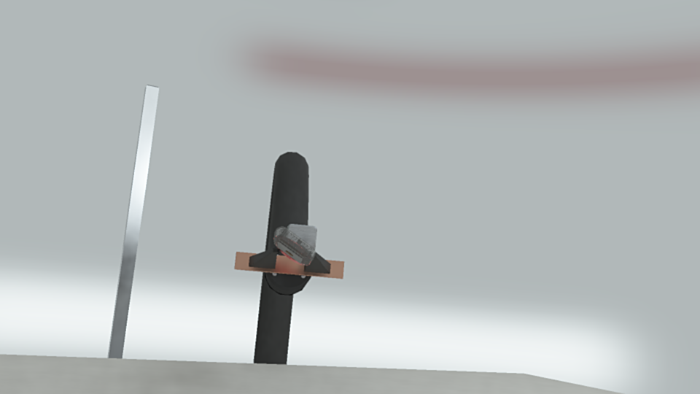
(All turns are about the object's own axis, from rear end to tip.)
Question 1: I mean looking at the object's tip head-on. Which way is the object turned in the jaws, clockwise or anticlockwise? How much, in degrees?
Clockwise, 31 degrees

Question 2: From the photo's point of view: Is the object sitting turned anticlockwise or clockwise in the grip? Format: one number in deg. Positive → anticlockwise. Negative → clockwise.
-31

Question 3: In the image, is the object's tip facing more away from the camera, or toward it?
Toward

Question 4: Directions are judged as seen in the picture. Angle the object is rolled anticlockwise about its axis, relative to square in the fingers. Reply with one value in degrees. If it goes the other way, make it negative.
-31

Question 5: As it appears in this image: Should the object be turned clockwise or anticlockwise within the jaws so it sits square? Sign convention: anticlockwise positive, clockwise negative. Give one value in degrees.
31
